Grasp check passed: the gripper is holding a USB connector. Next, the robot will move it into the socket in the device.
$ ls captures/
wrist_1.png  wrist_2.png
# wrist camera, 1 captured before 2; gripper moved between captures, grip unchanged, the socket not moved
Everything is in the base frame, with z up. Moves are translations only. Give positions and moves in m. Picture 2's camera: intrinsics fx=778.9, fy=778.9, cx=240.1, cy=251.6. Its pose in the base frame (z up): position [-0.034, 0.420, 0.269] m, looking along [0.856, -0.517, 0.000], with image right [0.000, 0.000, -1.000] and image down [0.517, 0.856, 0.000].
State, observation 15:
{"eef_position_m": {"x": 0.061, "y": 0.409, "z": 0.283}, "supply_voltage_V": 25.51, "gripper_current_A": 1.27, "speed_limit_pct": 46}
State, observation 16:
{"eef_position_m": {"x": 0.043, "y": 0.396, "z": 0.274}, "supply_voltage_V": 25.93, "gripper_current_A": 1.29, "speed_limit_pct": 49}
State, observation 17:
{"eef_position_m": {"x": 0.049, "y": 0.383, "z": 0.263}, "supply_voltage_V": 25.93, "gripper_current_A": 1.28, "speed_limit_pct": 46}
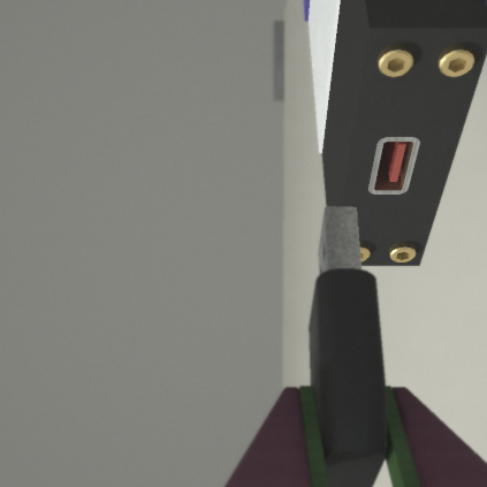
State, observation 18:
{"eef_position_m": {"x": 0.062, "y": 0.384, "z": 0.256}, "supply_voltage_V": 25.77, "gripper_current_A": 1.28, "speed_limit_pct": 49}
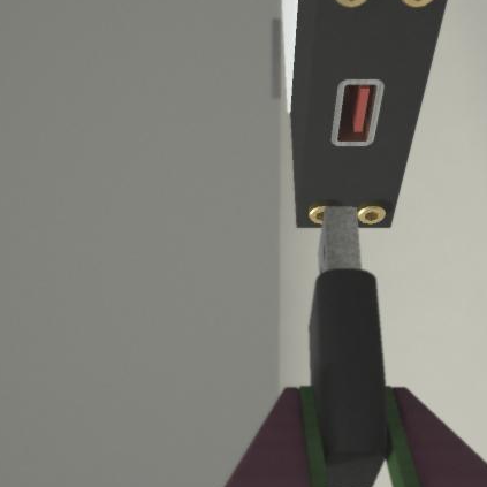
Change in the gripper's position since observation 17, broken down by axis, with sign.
{"x": 0.013, "y": 0.001, "z": -0.007}
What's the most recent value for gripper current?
1.28 A
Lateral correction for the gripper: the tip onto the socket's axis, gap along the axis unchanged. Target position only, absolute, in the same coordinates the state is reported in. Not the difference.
{"x": 0.062, "y": 0.384, "z": 0.251}
